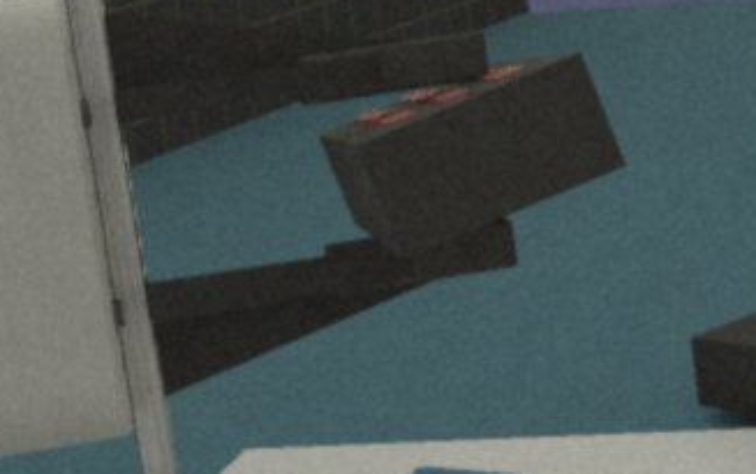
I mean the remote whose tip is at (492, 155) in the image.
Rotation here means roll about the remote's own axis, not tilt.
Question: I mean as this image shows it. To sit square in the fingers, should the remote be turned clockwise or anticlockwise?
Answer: Clockwise
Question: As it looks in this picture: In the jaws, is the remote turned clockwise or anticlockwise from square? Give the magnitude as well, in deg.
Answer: 14° anticlockwise
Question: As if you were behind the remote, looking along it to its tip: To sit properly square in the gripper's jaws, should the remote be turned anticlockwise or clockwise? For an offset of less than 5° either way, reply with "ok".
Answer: Anticlockwise
